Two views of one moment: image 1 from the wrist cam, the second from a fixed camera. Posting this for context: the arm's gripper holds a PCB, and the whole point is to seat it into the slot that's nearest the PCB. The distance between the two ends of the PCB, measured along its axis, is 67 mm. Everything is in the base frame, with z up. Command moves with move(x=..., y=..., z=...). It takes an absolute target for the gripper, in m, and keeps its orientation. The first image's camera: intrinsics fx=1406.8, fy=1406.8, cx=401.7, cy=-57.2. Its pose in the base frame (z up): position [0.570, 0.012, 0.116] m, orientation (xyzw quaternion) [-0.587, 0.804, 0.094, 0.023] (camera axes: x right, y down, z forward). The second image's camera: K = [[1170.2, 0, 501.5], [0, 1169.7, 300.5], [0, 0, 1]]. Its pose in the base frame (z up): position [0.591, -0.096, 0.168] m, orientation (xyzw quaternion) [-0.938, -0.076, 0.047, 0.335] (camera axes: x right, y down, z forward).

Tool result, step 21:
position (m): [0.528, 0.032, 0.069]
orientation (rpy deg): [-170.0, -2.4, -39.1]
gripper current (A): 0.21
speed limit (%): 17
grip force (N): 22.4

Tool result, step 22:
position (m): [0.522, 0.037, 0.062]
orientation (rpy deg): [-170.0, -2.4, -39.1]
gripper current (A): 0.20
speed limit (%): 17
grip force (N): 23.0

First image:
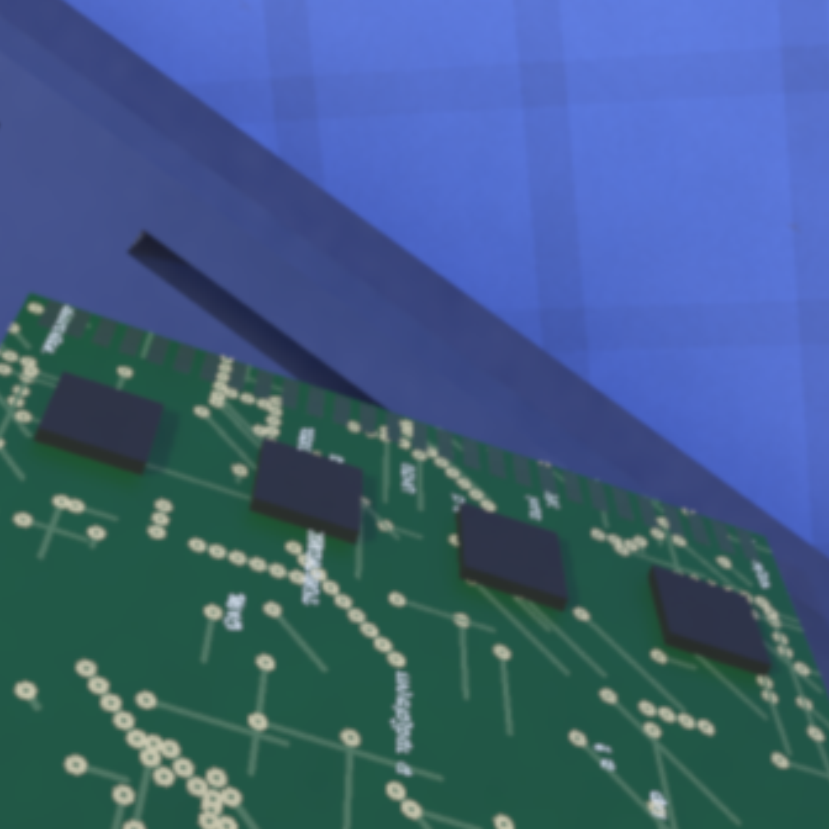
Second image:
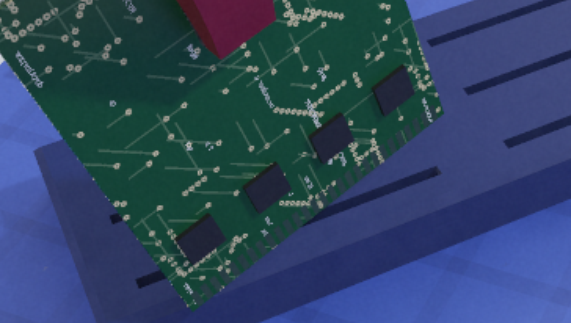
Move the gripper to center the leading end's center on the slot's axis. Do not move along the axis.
move(x=0.516, y=0.037, z=0.062)
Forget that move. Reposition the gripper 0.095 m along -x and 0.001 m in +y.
move(x=0.427, y=0.038, z=0.062)
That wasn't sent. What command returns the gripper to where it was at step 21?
move(x=0.528, y=0.032, z=0.069)
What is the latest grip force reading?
23.0 N
